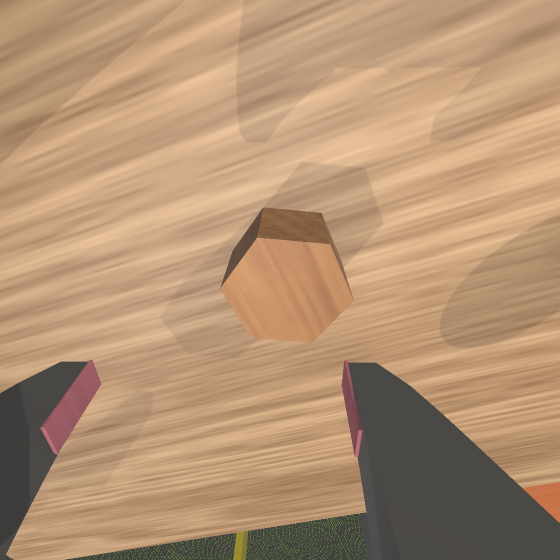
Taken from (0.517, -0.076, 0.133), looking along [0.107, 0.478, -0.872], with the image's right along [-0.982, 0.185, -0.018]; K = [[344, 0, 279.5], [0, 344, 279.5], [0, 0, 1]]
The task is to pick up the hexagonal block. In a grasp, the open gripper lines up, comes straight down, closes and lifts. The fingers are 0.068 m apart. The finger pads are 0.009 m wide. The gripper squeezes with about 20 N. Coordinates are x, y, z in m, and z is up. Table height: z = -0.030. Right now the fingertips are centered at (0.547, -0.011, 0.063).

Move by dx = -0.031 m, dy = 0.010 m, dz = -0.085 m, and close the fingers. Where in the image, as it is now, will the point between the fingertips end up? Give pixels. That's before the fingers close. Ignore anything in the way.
(314, 255)

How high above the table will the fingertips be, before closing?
0.008 m

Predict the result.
A finger hits the hexagonal block on the way in.

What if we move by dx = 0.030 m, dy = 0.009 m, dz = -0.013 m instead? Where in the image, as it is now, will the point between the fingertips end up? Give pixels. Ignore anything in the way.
(145, 374)

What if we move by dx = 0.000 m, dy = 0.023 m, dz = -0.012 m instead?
(243, 395)

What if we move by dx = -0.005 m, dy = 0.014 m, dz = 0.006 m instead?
(246, 423)

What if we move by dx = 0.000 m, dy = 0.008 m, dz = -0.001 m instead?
(227, 391)

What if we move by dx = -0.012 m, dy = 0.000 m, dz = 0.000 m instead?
(260, 367)

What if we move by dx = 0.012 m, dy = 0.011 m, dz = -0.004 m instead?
(193, 393)
